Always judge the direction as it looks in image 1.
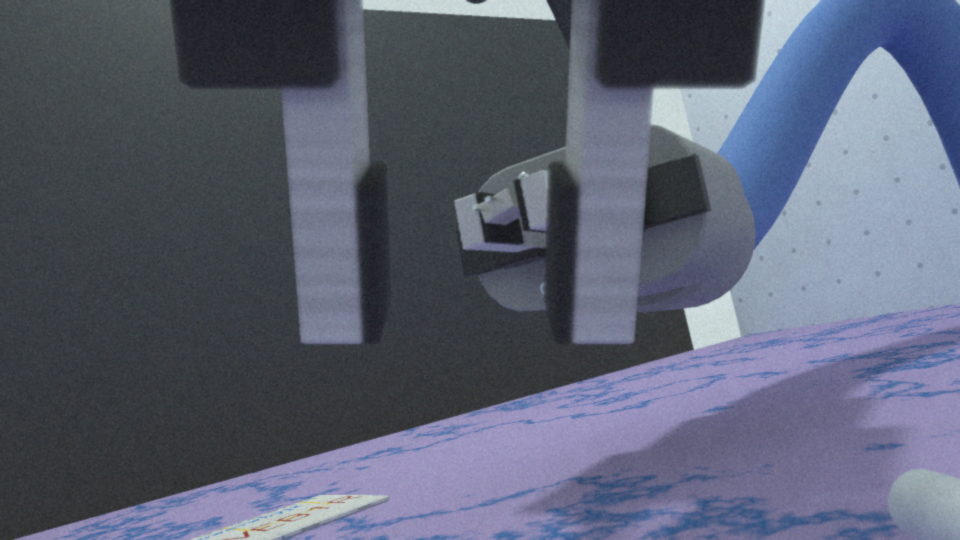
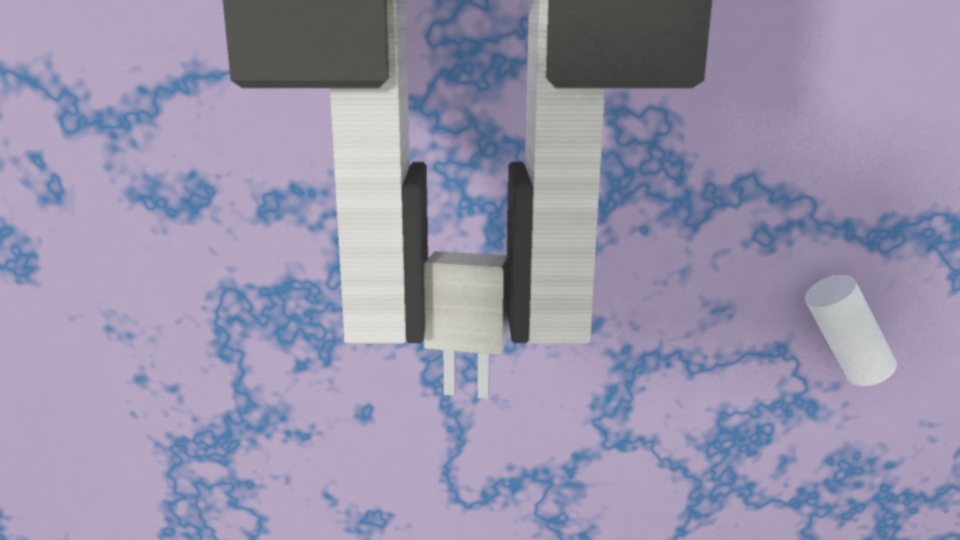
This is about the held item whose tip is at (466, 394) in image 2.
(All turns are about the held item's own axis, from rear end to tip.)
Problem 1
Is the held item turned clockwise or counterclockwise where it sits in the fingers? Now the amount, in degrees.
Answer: 11° counterclockwise
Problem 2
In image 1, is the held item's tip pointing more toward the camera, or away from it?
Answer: Toward
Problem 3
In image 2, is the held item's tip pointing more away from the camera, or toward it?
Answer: Away
